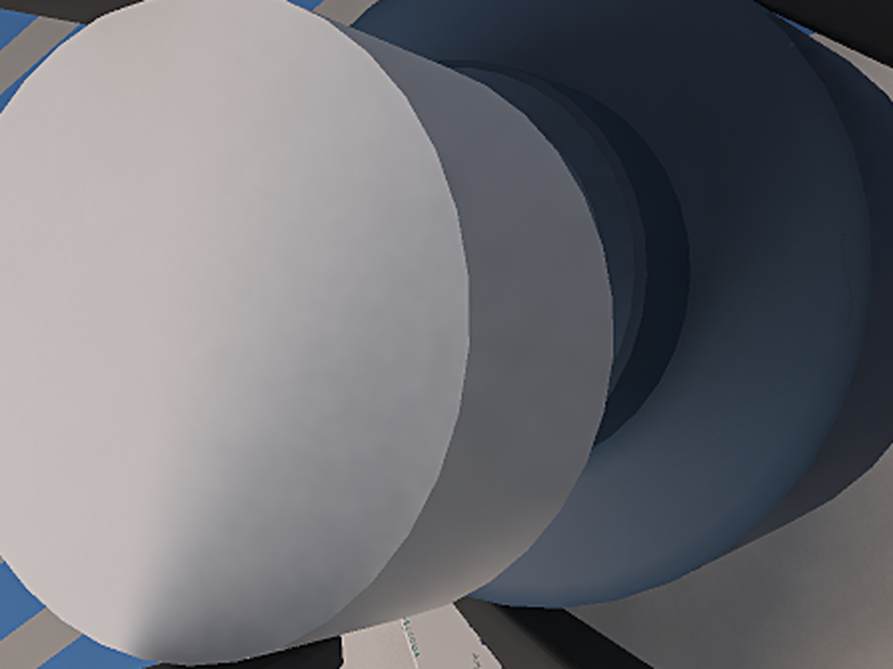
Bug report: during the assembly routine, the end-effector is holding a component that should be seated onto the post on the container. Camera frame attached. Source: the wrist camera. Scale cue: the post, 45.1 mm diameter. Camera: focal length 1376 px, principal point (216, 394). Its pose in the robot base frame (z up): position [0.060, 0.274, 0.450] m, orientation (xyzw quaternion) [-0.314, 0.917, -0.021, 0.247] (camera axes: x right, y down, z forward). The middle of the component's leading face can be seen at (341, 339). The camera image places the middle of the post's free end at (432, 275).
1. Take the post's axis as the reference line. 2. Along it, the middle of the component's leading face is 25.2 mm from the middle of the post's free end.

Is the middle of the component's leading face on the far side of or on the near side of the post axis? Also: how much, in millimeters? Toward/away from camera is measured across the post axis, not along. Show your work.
Leading end at (341, 339), post at (432, 275)
Gap along the axis ≈ 25.2 mm
Pushed straight on, it lands at (467, 334)
Its miss has a component of 34.9 px to the near side
Scale that way ≈ 8.62 px/mm
Offset = 34.9 / 8.62 = 4.0 mm
Answer: Near side, 4.0 mm
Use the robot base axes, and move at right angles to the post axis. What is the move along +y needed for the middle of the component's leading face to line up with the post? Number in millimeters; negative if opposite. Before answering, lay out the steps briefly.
Move toward the bottom of the picture ≈ -6.2 mm, along [-0.54, 0.81, -0.25]
Move to the far side ≈ 4.1 mm, along [0.84, 0.51, -0.16]
y: -6.2 × 0.81 + 4.1 × 0.51 = -2.9 mm
Answer: -2.9
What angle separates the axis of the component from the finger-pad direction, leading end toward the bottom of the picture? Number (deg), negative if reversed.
3
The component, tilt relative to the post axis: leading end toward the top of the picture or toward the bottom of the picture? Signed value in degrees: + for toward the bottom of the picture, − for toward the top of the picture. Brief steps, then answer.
Leading end at (341, 339)
20 mm back along its center line: (206, 330)
If it were straight, that would be at (208, 345)
The difference has a component of 14.7 px toward the top of the picture
At about 12.83 px/mm, that's 14.7 / 12.83 = 1.1 mm
Its back end leans asin(1.1 / 20) = 3° that way, so its leading end points toward the bottom of the picture
Answer: 3
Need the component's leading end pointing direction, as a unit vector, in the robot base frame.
[-0.04, -0.26, -0.97]
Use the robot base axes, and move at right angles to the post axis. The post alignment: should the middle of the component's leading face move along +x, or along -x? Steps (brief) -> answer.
Move toward the bottom of the picture ≈ -6.2 mm, along [-0.54, 0.81, -0.25]
Move to the far side ≈ 4.1 mm, along [0.84, 0.51, -0.16]
x: -6.2 × -0.54 + 4.1 × 0.84 = 6.8 mm
Answer: +x
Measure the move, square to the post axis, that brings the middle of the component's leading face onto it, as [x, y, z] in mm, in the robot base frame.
[6.7, -2.9, 0.9]
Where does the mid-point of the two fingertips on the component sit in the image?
(272, 332)
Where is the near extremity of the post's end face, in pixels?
(633, 271)
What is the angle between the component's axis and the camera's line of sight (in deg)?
32°
